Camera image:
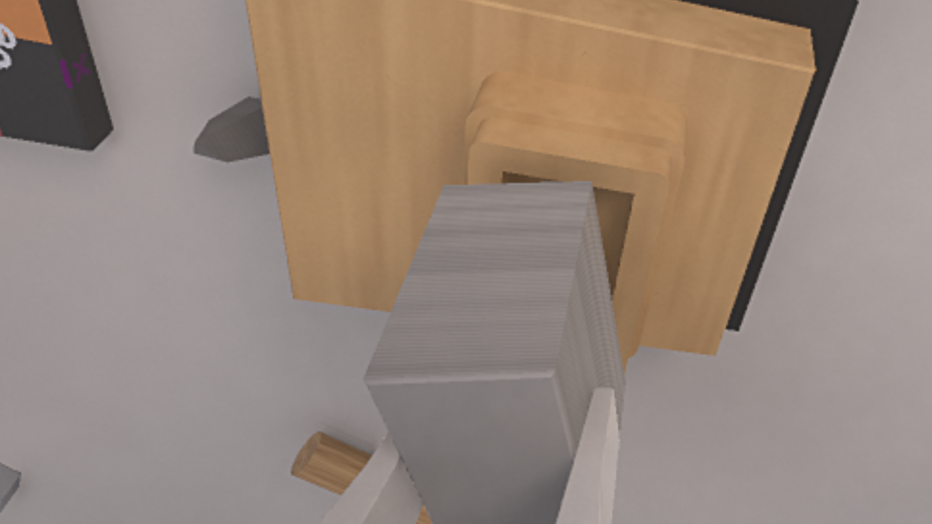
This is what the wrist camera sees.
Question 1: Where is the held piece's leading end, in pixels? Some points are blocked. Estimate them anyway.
(545, 292)
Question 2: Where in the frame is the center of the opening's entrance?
(556, 277)
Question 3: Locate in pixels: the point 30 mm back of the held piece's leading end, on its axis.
(504, 473)
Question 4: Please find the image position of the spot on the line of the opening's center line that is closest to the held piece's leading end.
(542, 338)
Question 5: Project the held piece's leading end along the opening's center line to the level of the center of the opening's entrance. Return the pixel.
(560, 232)
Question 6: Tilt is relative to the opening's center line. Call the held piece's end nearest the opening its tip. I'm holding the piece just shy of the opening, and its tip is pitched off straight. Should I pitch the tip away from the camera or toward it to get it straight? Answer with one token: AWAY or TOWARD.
TOWARD
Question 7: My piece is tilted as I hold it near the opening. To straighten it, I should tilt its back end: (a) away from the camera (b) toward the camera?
a
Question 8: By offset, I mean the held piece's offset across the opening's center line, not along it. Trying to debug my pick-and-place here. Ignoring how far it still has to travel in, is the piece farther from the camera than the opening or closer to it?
Closer
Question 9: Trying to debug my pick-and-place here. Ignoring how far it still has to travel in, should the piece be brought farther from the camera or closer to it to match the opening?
Farther
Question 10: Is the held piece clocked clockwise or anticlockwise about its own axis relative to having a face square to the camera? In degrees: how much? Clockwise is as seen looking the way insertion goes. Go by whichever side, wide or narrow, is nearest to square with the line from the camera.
anticlockwise, 18 degrees
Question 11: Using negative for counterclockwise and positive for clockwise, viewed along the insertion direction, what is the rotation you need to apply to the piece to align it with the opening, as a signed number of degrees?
+14°
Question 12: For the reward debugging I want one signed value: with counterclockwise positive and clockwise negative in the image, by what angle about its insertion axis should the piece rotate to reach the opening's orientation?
-14°
